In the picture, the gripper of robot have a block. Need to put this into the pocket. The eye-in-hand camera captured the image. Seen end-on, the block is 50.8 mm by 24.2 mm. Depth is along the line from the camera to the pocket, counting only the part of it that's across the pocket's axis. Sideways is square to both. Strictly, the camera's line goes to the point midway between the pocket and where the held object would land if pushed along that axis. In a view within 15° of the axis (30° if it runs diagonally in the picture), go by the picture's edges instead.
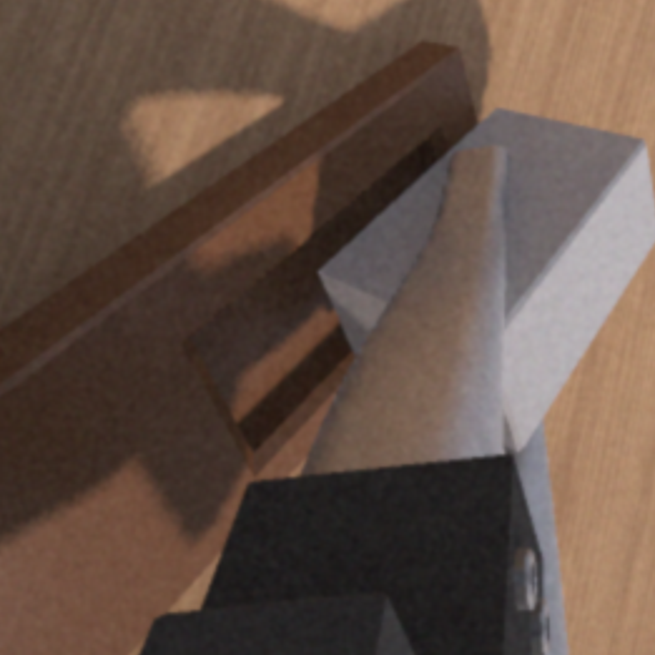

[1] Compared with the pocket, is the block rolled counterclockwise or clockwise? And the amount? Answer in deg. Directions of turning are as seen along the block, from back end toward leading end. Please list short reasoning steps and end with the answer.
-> Across its leading end, its midline runs from [340, 317] to [504, 153]
Matched to the pocket, that would run from [339, 315] to [504, 154]
So it's rolled about 1° counterclockwise
Final answer: counterclockwise, 1 deg

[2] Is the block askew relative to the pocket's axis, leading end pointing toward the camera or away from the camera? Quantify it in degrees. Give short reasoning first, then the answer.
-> If it were straight, the block would be seen about 51° from end-on
It's seen about 51° from end-on
Its back end leans 51 - 51 = 0°
Final answer: 0 deg

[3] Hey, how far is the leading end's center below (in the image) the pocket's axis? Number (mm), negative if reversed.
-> -14.5

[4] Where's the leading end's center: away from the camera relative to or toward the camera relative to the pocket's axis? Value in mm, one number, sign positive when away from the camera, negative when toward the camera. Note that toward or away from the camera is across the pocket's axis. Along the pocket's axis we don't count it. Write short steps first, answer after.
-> Leading end at [432, 225], pocket at [358, 282]
Gap along the axis ≈ 2.5 mm
Pushed straight in, it lands at [423, 222]
Its miss has a component of 35.3 px away from the camera
Scale that way ≈ 3.38 px/mm
Offset = 35.3 / 3.38 = 10.4 mm
Final answer: 10.4

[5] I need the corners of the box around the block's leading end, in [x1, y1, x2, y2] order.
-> [320, 111, 514, 361]

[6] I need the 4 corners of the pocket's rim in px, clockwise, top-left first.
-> [198, 342], [437, 138], [466, 242], [260, 459]

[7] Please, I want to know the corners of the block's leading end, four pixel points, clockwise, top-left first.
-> [320, 270], [493, 111], [514, 192], [359, 361]

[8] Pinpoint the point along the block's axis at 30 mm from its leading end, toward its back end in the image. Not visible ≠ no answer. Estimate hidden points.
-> [556, 268]

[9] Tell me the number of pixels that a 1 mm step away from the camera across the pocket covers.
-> 3.7

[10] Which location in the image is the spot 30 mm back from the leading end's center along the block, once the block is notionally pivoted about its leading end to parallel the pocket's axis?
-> [556, 269]
